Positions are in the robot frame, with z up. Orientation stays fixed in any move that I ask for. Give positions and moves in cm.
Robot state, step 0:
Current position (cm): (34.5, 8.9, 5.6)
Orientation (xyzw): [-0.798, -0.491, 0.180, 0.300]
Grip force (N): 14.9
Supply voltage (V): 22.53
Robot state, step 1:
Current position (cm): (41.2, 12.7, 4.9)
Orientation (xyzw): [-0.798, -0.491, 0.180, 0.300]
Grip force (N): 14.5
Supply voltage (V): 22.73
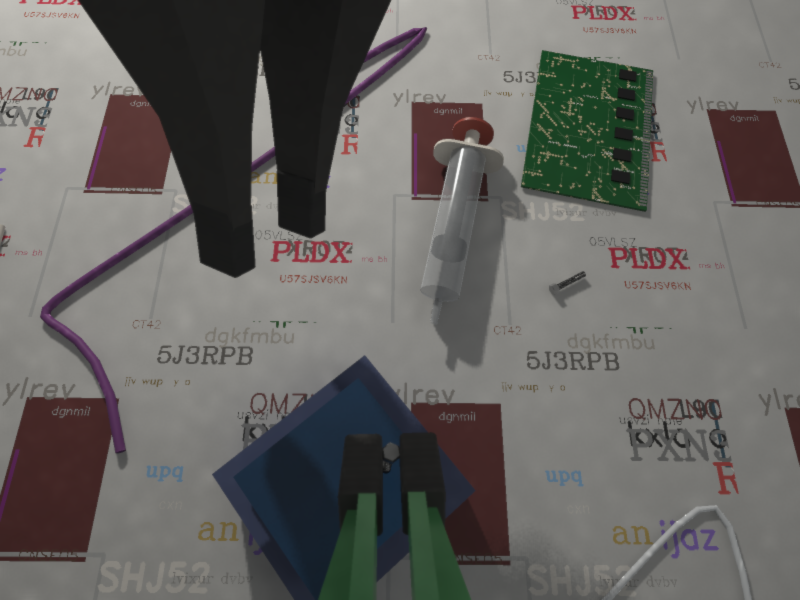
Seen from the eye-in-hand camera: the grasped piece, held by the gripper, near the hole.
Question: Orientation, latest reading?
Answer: [-0.798, -0.491, 0.180, 0.300]

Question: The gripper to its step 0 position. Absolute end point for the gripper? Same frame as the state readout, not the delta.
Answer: (34.5, 8.9, 5.6)

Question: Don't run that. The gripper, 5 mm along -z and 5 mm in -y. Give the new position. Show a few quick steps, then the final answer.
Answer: Now at (41.2, 12.7, 4.9)
Move by (0.0, -0.5, -0.5)
x: 41.2 + 0.0 = 41.2
y: 12.7 - 0.5 = 12.2
z: 4.9 - 0.5 = 4.4
Final answer: (41.2, 12.2, 4.4)
